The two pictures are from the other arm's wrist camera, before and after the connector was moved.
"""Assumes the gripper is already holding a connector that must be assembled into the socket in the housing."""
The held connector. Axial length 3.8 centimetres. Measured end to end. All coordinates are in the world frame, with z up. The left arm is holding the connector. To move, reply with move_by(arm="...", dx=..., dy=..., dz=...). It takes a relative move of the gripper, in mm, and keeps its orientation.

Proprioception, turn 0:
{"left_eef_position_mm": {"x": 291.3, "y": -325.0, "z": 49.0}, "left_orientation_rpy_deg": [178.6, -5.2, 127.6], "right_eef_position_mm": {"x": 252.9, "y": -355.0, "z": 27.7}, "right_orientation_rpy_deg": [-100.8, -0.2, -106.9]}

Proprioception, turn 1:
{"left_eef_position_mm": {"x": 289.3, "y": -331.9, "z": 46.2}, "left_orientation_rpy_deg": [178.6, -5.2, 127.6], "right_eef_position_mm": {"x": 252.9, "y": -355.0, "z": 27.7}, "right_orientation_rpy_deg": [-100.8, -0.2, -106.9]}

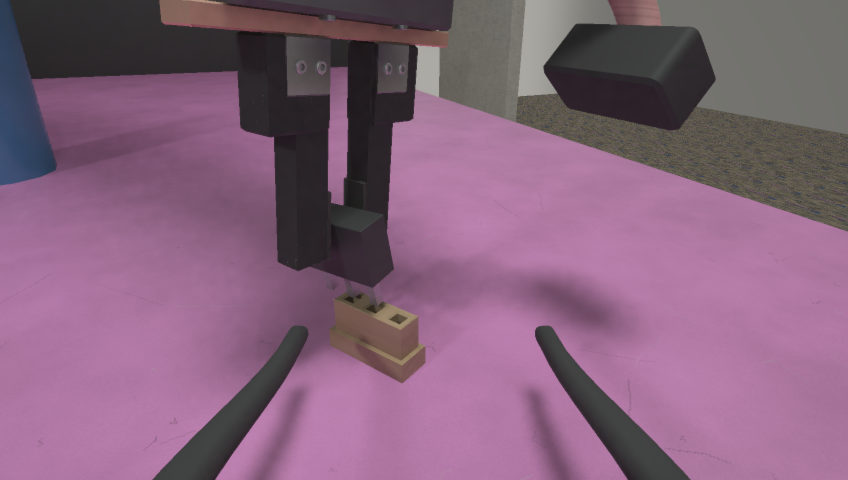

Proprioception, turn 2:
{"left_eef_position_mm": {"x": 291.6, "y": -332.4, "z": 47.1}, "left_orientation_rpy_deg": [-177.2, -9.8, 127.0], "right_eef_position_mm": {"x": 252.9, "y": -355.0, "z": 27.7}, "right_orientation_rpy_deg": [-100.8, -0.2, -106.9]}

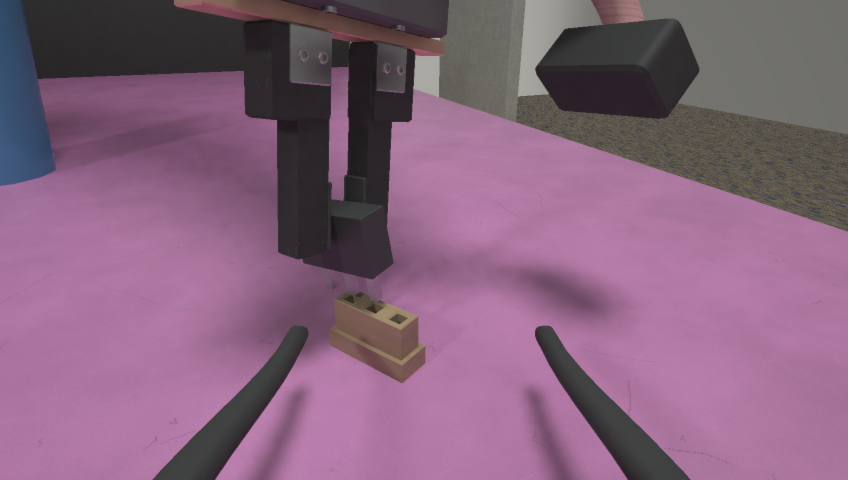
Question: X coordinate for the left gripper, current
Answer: 291.6
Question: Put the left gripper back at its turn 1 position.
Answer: move_by(arm="left", dx=-2.3, dy=0.5, dz=-0.9)
